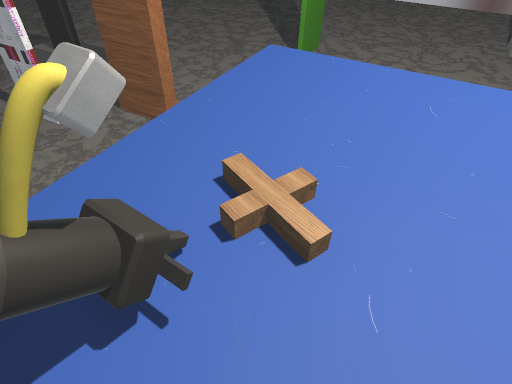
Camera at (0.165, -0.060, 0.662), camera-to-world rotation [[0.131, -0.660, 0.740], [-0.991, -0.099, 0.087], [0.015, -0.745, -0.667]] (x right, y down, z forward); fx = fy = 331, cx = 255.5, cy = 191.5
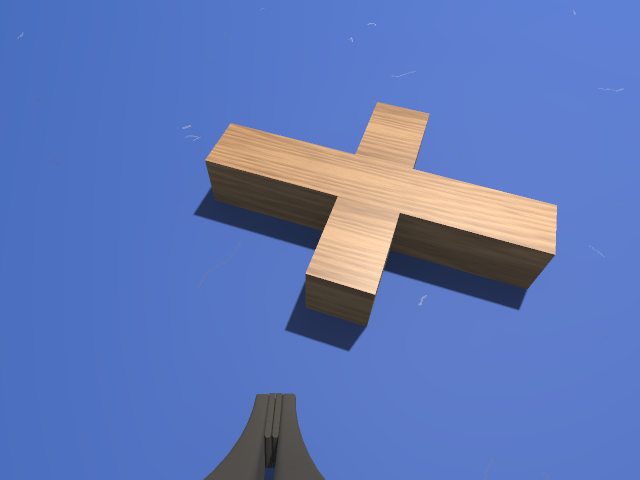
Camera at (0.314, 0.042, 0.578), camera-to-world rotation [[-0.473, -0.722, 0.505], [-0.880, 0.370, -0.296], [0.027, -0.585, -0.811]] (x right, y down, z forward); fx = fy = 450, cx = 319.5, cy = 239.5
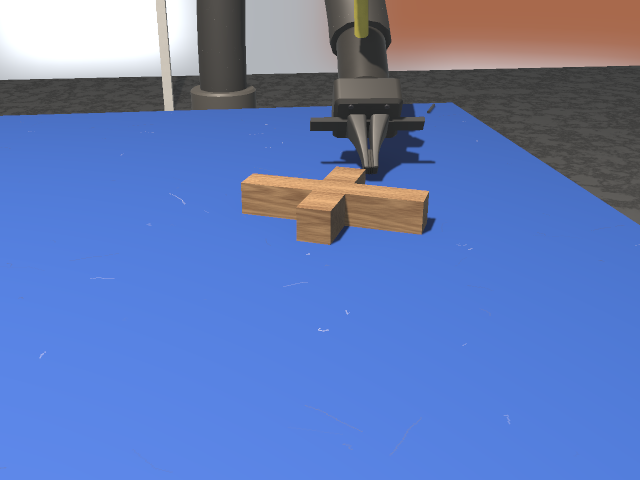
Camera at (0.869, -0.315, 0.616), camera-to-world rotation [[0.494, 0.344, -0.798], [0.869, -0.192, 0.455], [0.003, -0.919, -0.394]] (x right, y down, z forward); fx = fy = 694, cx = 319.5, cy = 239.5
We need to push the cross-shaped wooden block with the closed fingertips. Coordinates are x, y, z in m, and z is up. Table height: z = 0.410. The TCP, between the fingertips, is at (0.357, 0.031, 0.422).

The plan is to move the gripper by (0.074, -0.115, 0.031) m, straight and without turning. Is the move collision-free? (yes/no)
no
